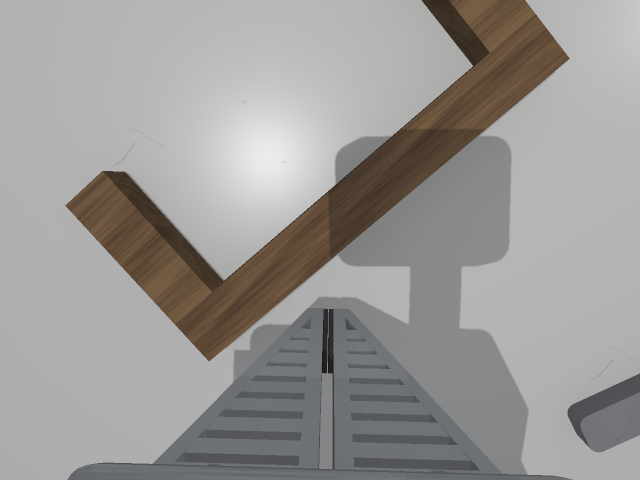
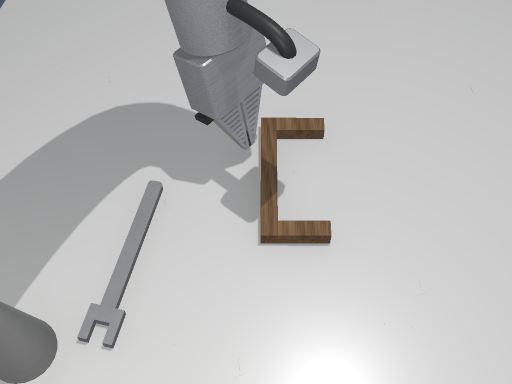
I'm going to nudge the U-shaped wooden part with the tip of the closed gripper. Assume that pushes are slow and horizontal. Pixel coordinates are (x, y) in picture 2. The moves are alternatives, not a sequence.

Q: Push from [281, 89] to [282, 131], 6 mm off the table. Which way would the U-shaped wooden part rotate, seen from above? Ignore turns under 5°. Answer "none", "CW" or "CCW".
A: none

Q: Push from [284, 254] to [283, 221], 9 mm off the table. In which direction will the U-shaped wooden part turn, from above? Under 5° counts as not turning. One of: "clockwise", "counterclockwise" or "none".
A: none

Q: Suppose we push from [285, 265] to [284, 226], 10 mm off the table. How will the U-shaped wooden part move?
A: It slides along with almost no turn.

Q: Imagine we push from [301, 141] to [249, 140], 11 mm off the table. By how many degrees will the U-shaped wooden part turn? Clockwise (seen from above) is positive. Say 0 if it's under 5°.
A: -21

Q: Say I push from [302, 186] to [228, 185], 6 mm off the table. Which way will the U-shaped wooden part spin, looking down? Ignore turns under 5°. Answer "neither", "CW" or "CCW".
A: CW

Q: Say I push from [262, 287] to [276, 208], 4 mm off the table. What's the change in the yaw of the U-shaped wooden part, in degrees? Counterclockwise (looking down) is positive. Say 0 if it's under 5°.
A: 0
